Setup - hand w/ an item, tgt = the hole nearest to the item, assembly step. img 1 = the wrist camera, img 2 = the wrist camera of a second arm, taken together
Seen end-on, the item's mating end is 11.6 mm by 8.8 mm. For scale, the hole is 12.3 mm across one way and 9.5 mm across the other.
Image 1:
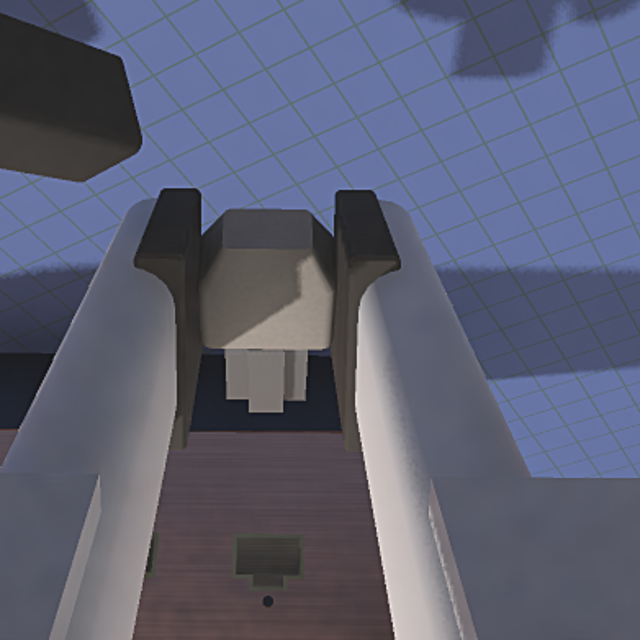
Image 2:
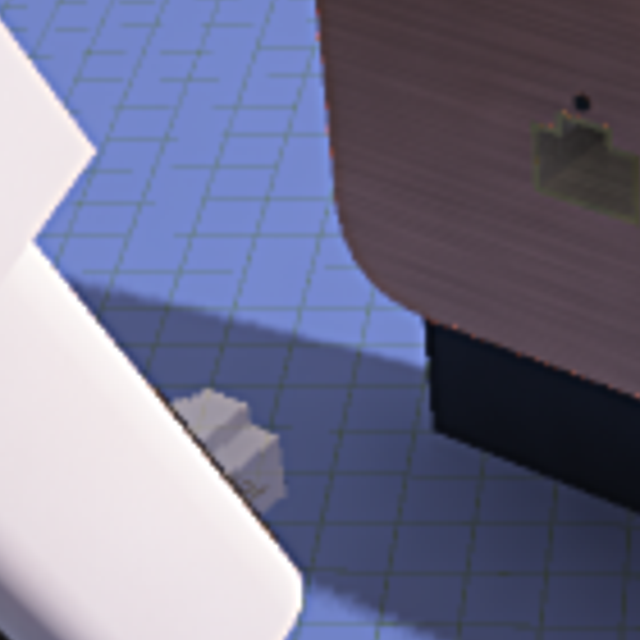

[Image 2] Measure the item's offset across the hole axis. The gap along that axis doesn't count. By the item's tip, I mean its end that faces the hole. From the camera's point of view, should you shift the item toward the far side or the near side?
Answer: The far side
